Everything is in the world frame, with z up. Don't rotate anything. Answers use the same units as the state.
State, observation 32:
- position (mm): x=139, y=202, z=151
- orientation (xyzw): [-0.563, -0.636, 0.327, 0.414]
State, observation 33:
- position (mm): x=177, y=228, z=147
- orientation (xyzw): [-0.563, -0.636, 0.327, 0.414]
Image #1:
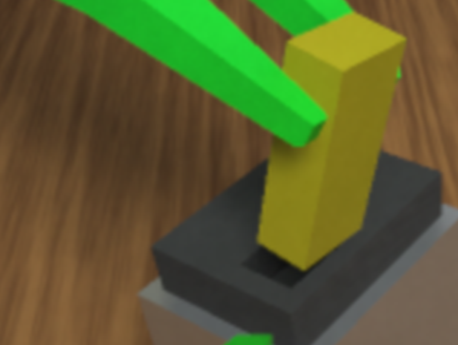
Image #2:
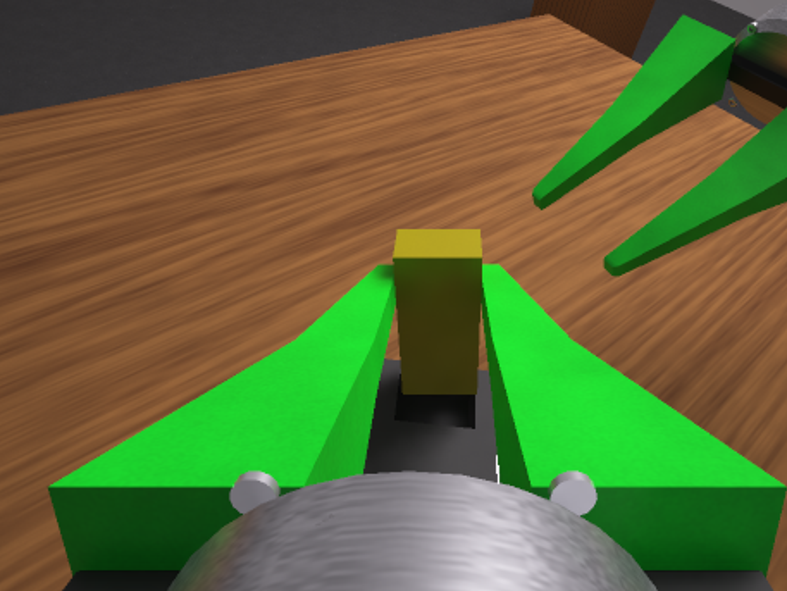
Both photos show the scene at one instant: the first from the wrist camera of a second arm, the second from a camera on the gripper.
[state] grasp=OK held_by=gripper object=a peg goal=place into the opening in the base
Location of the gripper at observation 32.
x=139, y=202, z=151
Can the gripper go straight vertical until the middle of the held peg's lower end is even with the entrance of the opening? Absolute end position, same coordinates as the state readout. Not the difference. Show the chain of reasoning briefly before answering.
Now at x=177, y=228, z=147
Move by x=0, y=0, z=-7
x: 177 + 0 = 177
y: 228 + 0 = 228
z: 147 - 7 = 140
=> x=177, y=228, z=140
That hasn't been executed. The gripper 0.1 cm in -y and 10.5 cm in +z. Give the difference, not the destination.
x=0, y=-1, z=105
